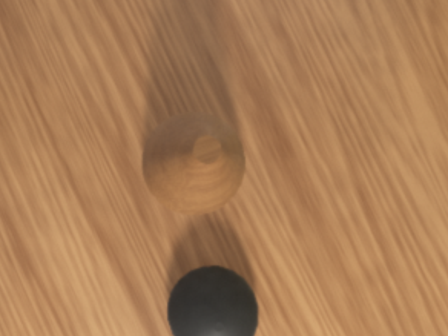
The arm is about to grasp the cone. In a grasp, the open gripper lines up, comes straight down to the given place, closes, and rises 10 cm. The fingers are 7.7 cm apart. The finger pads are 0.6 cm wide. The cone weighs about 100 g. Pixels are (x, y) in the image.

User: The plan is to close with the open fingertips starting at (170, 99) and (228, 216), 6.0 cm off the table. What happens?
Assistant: It's held firmly, and lifts cleanly.
